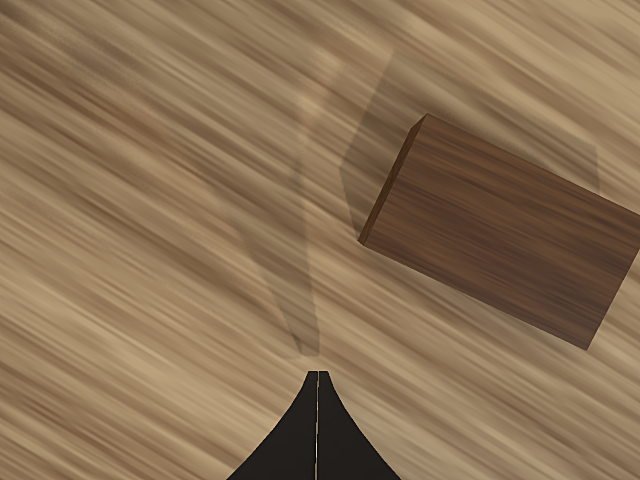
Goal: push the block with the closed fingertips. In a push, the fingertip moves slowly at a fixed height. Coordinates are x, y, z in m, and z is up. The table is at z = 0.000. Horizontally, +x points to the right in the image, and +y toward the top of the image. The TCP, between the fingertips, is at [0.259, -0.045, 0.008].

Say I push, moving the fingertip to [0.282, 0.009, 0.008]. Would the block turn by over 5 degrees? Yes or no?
Yes
